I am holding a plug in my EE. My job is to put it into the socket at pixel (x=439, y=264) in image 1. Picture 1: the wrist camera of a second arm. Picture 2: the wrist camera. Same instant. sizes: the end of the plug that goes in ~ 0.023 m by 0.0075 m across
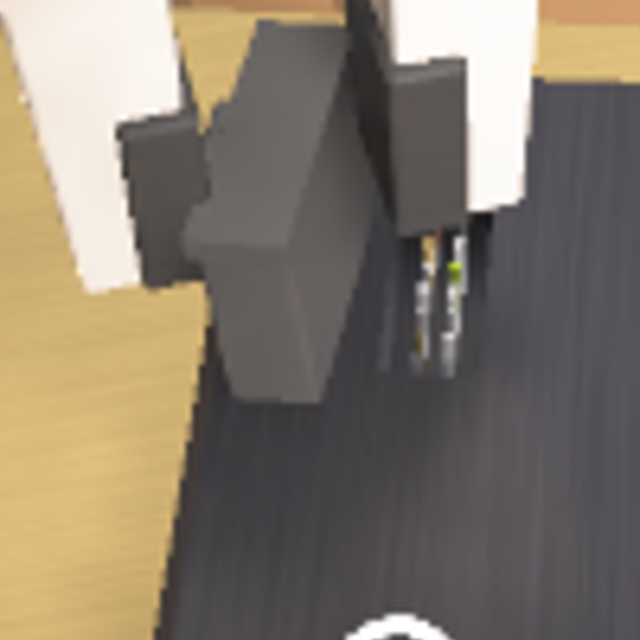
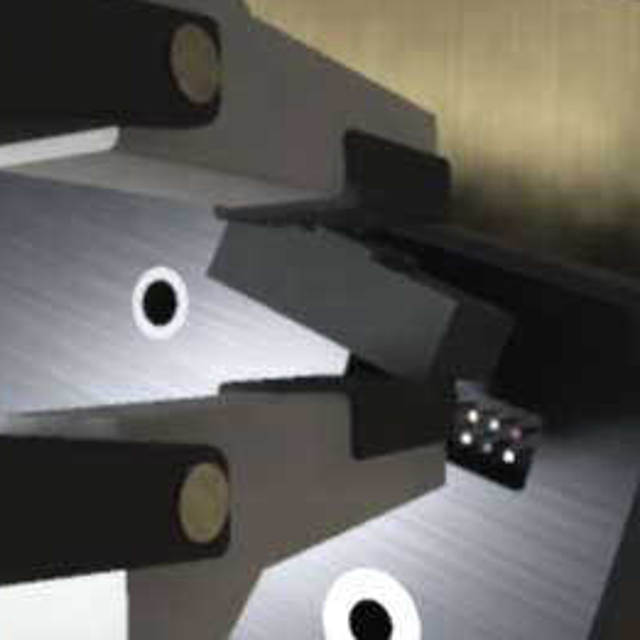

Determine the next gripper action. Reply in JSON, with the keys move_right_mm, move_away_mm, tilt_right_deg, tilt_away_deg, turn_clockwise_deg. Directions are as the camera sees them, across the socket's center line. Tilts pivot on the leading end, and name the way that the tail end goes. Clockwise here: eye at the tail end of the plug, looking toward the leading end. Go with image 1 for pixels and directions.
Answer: {"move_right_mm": 11.1, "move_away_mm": 4.0, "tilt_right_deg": 4, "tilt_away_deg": -3, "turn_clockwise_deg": -6}

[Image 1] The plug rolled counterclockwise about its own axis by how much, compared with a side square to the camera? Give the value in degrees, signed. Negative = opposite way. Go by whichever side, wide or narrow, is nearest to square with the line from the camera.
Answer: -21.3

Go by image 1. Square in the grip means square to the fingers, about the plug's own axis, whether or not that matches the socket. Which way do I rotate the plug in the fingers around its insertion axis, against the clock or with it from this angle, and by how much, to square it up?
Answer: Against the clock, 25.8°

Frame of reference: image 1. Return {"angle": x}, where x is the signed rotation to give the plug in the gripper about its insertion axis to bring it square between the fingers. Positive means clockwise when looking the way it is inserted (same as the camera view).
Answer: {"angle": -25.8}
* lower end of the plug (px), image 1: x=306, y=297
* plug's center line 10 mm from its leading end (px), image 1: x=288, y=210
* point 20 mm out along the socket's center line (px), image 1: x=432, y=93
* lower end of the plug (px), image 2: x=407, y=305
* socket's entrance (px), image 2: x=432, y=415
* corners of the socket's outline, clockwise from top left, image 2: x=351, y=343, x=546, y=419, x=522, y=495, x=331, y=412
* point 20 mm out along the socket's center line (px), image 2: x=332, y=431
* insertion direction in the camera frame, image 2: [0.53, 0.02, 0.85]
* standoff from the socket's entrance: 0.2 cm
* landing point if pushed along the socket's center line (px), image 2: x=414, y=305
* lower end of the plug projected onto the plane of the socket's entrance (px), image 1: x=307, y=310

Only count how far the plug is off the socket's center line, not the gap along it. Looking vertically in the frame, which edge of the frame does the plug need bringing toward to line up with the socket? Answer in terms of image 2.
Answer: The bottom edge

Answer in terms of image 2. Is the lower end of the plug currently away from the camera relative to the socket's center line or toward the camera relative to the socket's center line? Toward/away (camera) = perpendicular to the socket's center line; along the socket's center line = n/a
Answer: away
